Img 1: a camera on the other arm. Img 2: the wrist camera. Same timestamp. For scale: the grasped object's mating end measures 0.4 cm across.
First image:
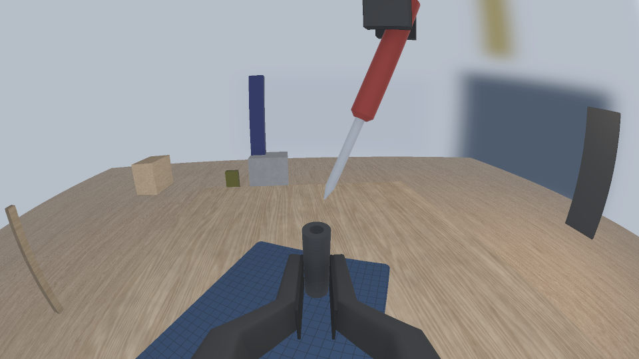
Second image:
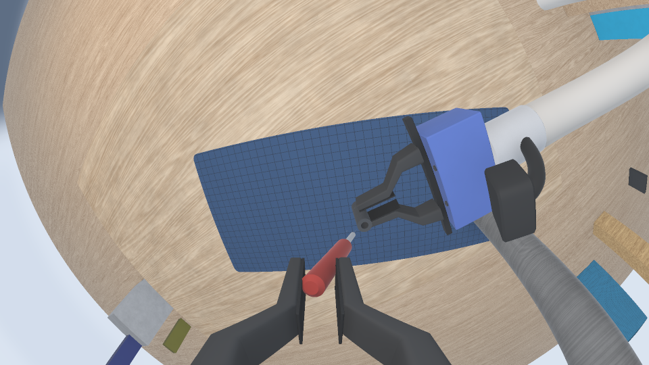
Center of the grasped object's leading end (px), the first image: (324, 199)
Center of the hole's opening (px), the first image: (316, 229)
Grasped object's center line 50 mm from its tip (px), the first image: (372, 89)
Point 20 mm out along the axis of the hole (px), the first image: (316, 185)
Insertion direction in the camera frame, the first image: [0.00, 0.92, 0.40]
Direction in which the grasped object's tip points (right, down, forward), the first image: [-0.38, 0.89, 0.25]
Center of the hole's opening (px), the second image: (364, 225)
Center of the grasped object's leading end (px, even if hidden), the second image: (354, 232)
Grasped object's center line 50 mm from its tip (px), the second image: (339, 251)
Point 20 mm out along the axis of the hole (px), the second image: (369, 238)
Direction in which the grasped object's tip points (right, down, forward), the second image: [0.29, -0.01, 0.96]
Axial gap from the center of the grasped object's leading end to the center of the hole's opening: 9 mm
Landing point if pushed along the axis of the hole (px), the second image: (352, 227)
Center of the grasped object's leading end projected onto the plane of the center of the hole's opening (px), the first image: (324, 217)
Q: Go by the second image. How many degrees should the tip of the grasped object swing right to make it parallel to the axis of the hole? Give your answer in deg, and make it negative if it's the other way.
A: -11
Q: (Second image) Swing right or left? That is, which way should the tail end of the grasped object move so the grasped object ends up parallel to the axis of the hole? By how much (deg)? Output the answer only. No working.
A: Right, 11°
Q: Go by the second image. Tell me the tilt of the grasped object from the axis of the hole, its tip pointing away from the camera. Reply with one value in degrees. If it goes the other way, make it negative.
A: 21
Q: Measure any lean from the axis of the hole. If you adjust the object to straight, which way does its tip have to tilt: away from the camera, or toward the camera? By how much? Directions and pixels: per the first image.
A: Away from the camera, 8 degrees
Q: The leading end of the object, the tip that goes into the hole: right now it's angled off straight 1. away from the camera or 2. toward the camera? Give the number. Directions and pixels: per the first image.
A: 2
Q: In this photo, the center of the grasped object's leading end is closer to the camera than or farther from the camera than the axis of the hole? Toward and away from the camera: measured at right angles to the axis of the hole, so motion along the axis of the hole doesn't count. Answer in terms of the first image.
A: Farther
